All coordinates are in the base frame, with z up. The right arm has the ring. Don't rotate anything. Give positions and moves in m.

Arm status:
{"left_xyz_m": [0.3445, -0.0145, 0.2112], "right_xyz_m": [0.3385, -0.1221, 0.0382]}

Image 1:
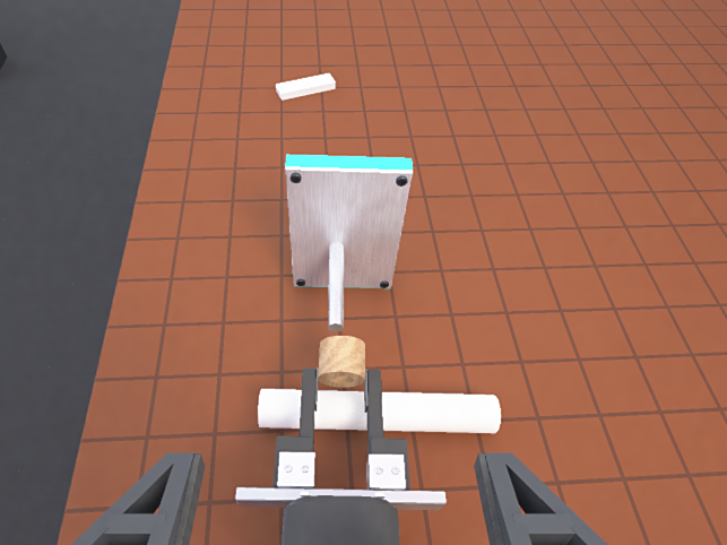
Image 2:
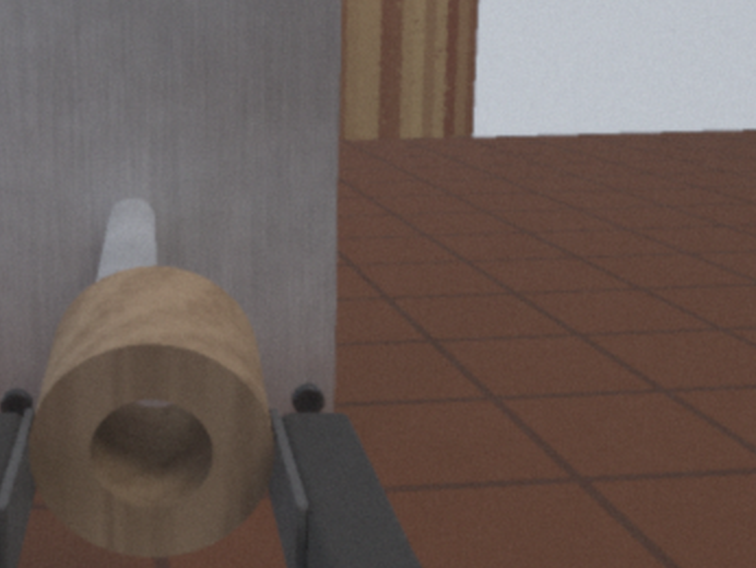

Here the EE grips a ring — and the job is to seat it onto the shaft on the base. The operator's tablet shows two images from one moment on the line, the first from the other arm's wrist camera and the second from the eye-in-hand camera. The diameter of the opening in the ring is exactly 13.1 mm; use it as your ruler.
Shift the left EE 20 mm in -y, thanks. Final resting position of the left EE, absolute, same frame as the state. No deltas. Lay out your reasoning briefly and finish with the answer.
Now at [0.3445, -0.0145, 0.2112]
Move by [0.0000, -0.0200, 0.0000]
x: 0.3445 + 0.0000 = 0.3445
y: -0.0145 - 0.0200 = -0.0345
z: 0.2112 + 0.0000 = 0.2112
Answer: [0.3445, -0.0345, 0.2112]
